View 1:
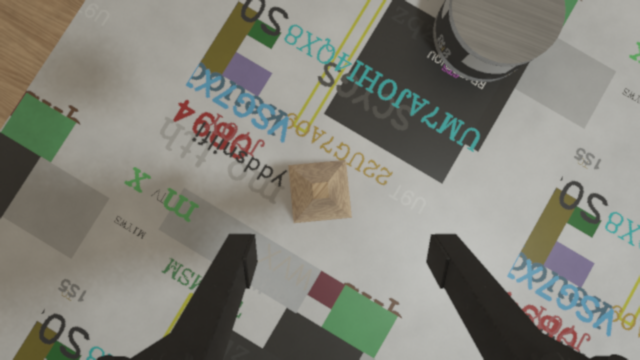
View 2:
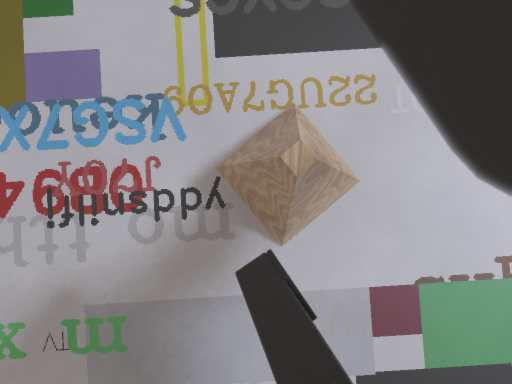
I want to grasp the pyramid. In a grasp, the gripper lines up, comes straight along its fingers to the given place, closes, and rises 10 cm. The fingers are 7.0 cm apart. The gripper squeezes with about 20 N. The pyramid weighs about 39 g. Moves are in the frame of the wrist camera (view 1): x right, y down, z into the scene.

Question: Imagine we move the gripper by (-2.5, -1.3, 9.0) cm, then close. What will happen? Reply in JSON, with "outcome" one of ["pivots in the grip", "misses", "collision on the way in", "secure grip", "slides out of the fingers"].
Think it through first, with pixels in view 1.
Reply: Open fingertips: (249, 200) and (346, 200)
Their height above the table: 3.5 cm
Way in: clear.
The fingers overlap it by 1.9 cm from their tips.
Width at the pads: 2.9 cm
Once gripped, the pads press on it about 20° from head-on.
Weight: about 39 g
Center of mass: (320, 191)
The pads can hold that.
Answer: {"outcome": "secure grip"}

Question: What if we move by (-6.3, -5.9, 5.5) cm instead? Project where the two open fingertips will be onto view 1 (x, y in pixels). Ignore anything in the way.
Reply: (171, 128) and (289, 128)

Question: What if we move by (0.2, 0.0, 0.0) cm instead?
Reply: (261, 248) and (432, 248)
